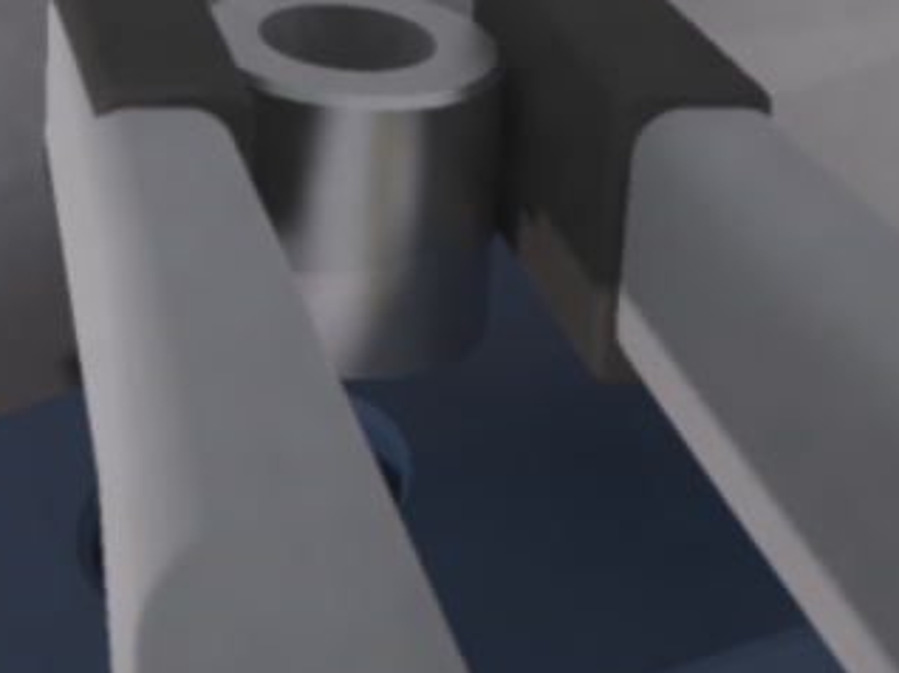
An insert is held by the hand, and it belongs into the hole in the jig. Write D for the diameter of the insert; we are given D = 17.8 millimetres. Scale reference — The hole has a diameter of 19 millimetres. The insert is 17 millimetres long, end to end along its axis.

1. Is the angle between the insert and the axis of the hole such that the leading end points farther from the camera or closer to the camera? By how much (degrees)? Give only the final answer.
Farther, 1°
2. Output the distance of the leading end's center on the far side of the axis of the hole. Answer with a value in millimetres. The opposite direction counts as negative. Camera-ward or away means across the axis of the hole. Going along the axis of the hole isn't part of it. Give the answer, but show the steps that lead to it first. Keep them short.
Leading end at (331, 296), hole at (239, 497)
Gap along the axis ≈ 7.8 mm
Pushed straight in, it lands at (374, 407)
Its miss has a component of 39.7 px farther from the camera
Scale that way ≈ 10.27 px/mm
Offset = 39.7 / 10.27 = 3.9 mm
Answer: 3.9
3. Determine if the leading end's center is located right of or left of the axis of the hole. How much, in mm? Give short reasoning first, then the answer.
Leading end at (331, 296), hole at (239, 497)
Gap along the axis ≈ 7.8 mm
Pushed straight in, it lands at (374, 407)
Its miss has a component of 158.4 px right
Scale that way ≈ 16.81 px/mm
Offset = 158.4 / 16.81 = 9.4 mm
Answer: Right, 9.4 mm
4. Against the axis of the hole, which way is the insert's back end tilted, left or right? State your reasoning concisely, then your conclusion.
Leading end at (331, 296)
10 mm back along its center line: (340, 141)
If it were straight, that would be at (275, 151)
The difference has a component of 64.0 px right
At about 17.12 px/mm, that's 64.0 / 17.12 = 3.7 mm
Its back end leans asin(3.7 / 10) = 22° that way, so its leading end points left
Answer: Right
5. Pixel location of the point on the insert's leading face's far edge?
(298, 225)
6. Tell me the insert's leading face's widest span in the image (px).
308 px
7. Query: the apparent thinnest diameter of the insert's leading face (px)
147 px
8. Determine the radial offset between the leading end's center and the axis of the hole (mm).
10.2 mm
